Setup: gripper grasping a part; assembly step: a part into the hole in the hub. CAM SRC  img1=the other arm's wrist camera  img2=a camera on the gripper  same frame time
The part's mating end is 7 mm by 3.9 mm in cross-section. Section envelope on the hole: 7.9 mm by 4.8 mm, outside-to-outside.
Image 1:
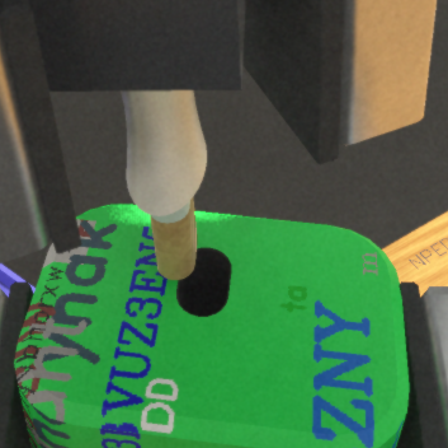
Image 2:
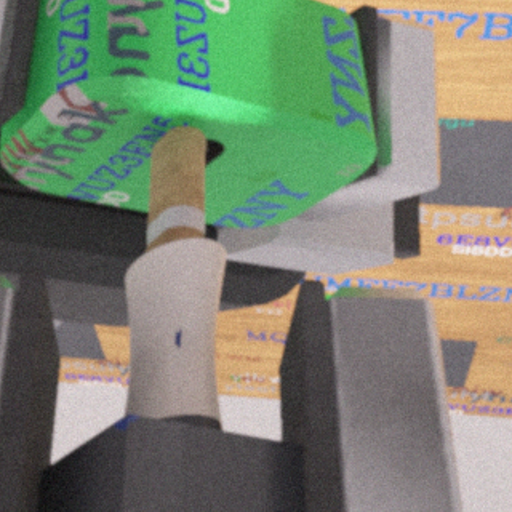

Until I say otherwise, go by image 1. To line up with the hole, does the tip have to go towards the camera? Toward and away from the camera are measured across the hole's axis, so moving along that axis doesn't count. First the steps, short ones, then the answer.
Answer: Image 1: tip at (177, 254), hole at (204, 280)
Image 2: tip at (178, 142), hole at (191, 156)
Let g be the gap along the axis, d the offset away from image 1's camera, and s the offset to the right in image 1
s ≈ -2.7 mm
In image 1 it looks 2.5 mm out along the axis: 0.6 g + 0.8 d + 0.02 s = 2.5
In image 2 it looks -1.3 mm out along the axis: 0.9 g - 0.39 d + 0.18 s = -1.3
Solving: g = 0.4 mm, d = 2.9 mm
Final answer: Yes
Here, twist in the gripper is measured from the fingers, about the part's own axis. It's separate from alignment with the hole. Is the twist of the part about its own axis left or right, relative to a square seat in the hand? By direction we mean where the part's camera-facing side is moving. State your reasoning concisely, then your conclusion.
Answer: Across its tip, its midline runs from (159, 253) to (196, 254)
Square in the fingers, that would run from (160, 260) to (195, 247)
So it's rolled about 26° left
Final answer: Left
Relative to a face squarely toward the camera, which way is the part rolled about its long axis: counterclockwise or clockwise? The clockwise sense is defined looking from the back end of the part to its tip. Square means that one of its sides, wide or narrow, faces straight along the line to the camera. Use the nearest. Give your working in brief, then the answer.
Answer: Across its tip, its midline runs from (159, 253) to (196, 254)
Square to the camera, that would run from (159, 256) to (196, 251)
So it's rolled about 11° clockwise
Final answer: Clockwise
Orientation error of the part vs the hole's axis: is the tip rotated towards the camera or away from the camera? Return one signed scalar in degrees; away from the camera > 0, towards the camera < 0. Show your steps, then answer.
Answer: Tip at (177, 254)
30 mm back along its center line: (148, 8)
If it were straight, that would be at (178, 15)
The difference has a component of 8.1 px away from the camera
At about 7.07 px/mm, that's 8.1 / 7.07 = 1.1 mm
Its back end leans asin(1.1 / 30) = 2° that way, so its tip points towards the camera
Final answer: -2
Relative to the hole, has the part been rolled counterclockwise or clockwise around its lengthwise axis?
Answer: Counterclockwise
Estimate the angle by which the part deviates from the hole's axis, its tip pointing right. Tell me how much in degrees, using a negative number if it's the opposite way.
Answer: 5
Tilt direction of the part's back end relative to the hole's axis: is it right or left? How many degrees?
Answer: Left, 5°
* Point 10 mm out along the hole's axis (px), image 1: (206, 213)
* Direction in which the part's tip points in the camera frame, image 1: [0.06, 0.83, 0.56]
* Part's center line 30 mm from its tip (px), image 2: (168, 478)
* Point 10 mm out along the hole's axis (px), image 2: (195, 253)
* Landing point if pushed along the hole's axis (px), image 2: (178, 139)
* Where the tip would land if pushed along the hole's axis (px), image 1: (177, 256)
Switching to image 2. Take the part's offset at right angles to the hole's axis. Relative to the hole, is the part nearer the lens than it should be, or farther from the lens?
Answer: Nearer
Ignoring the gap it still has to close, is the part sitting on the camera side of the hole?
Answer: Yes
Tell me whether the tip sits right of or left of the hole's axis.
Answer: Left
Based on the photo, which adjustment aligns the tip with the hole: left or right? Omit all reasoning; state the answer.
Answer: Right
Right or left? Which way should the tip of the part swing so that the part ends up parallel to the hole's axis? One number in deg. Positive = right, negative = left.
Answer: -3
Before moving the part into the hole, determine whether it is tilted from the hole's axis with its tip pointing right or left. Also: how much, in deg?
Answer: Right, 3°
